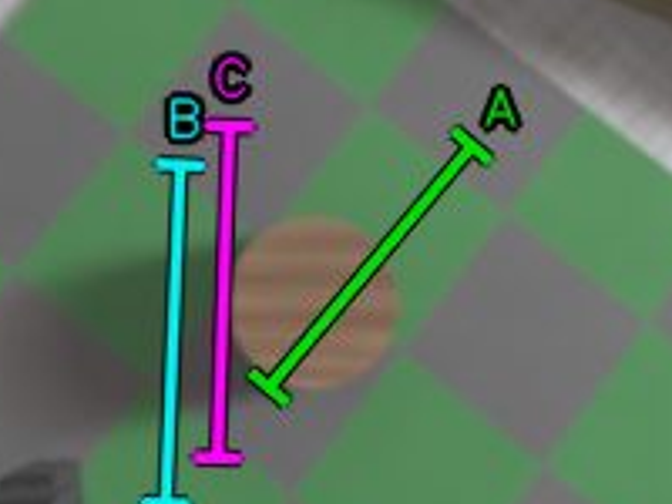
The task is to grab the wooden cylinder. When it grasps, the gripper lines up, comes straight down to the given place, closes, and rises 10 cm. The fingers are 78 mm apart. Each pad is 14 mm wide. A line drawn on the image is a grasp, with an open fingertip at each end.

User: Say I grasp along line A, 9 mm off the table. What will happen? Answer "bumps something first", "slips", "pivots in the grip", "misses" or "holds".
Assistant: holds
